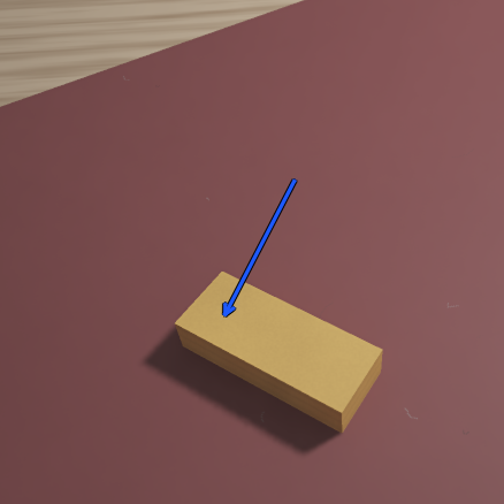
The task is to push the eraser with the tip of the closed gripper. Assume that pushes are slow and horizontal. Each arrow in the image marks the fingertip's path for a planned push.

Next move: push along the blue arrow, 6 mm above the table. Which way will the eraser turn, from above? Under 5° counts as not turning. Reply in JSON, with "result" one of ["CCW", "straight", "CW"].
{"result": "CCW"}
